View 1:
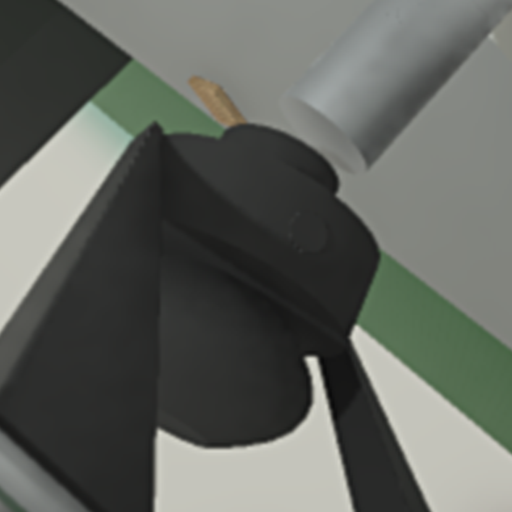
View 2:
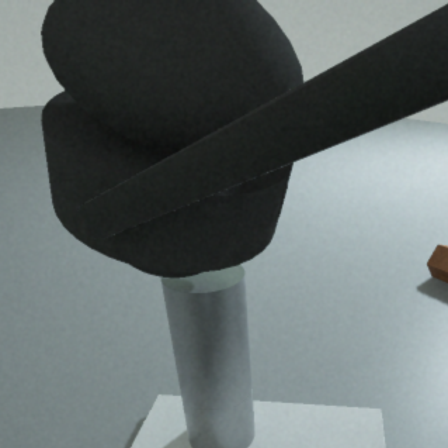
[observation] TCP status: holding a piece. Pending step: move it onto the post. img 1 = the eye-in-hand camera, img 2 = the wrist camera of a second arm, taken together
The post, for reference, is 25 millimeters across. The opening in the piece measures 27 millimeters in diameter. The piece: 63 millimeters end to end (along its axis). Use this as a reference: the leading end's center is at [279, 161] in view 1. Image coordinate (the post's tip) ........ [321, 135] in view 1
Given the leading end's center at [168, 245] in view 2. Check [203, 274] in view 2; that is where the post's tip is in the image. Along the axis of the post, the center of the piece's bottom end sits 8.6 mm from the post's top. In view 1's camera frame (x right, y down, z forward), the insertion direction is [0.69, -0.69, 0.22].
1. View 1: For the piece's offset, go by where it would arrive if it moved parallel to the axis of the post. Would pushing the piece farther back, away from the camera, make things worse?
Yes
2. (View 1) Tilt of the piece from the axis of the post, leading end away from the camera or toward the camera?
Away
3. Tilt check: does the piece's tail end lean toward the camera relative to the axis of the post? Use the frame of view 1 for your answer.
Yes
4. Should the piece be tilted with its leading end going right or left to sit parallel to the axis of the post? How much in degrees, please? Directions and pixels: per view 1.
Right, 15.1°
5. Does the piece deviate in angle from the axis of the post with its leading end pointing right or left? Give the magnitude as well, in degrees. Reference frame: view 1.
Left, 15.1°
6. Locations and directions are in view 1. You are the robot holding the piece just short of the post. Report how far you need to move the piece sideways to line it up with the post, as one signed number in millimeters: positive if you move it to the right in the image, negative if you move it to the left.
+3.0 mm
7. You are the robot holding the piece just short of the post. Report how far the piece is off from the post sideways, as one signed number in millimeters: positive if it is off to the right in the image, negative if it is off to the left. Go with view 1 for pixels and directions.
-3.0 mm
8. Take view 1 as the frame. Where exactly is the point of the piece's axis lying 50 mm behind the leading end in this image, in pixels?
[183, 359]
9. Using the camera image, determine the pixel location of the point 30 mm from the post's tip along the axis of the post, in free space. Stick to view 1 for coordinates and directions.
[231, 234]
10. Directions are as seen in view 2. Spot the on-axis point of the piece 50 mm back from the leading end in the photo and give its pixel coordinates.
[182, 52]
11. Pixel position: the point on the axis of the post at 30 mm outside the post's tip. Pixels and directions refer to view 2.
[190, 168]
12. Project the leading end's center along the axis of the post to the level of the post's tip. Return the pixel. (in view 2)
[172, 272]
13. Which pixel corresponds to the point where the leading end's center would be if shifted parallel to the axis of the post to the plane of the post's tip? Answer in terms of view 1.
[304, 135]
